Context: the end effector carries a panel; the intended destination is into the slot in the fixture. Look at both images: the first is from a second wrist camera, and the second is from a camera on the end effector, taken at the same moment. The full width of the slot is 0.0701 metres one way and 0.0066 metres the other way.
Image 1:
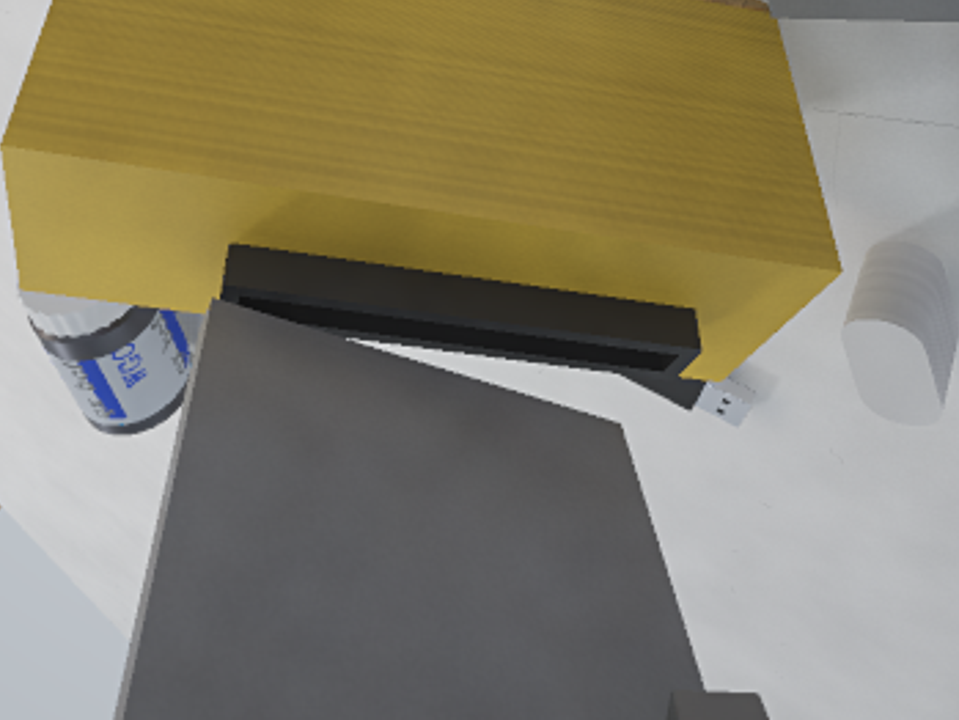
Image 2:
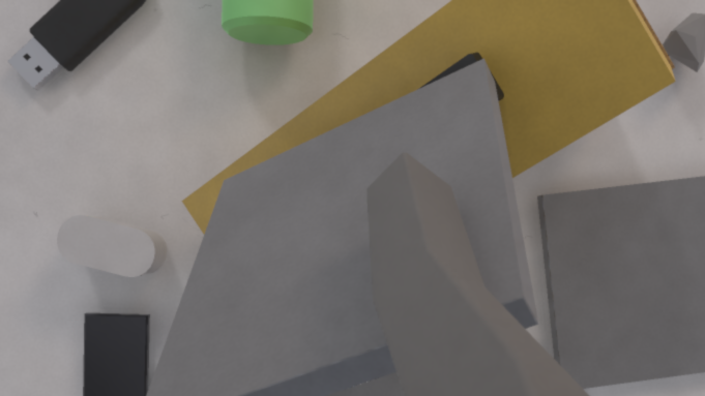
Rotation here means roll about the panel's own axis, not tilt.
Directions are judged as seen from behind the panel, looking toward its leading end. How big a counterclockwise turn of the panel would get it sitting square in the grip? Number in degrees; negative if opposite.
21
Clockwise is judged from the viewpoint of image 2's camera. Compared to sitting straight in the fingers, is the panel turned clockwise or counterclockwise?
Clockwise
